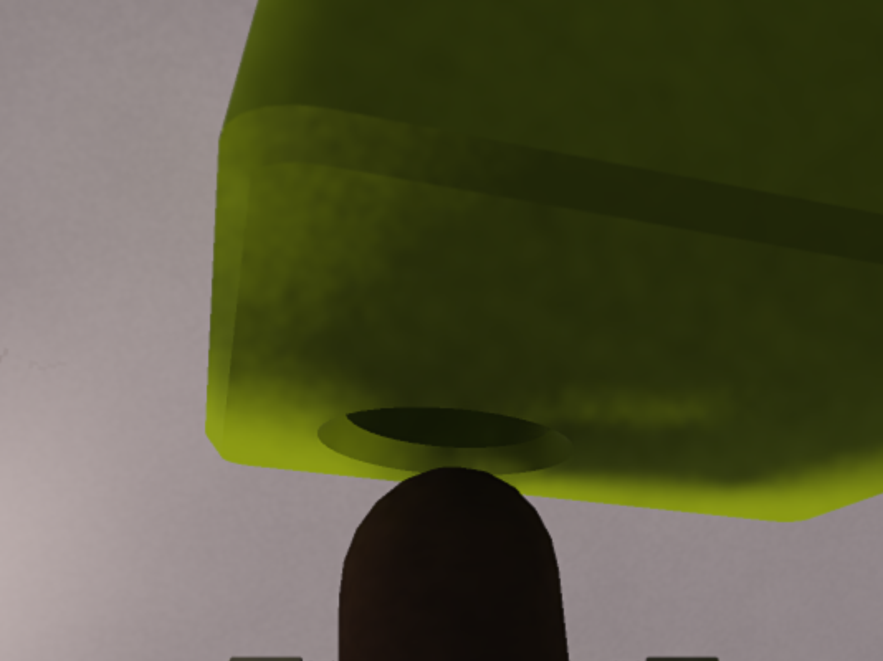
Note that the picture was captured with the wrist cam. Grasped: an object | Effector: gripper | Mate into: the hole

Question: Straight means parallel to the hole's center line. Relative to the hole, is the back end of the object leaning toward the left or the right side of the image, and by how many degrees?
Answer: Toward the right side, 9 degrees
